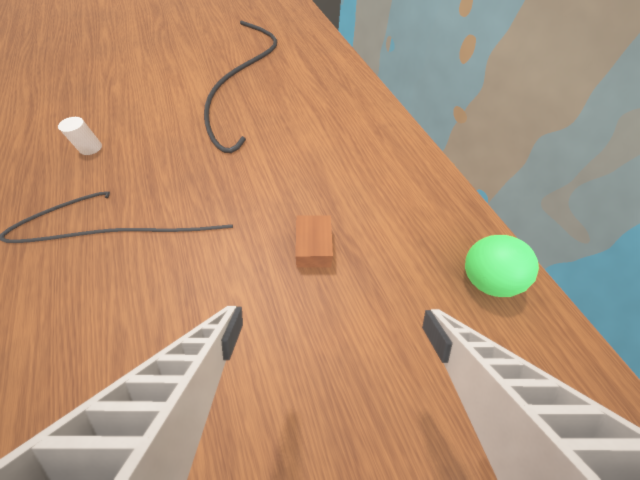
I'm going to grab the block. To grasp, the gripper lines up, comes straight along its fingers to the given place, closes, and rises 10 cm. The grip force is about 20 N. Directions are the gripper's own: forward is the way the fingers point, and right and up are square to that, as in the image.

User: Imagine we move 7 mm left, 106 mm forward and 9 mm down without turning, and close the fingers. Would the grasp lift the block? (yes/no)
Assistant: yes

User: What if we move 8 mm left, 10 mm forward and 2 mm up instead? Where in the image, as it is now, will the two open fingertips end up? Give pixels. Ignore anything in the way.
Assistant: [230, 297] and [399, 300]

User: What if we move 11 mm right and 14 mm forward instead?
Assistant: [274, 298] and [436, 301]

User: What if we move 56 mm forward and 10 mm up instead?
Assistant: [264, 245] and [392, 248]
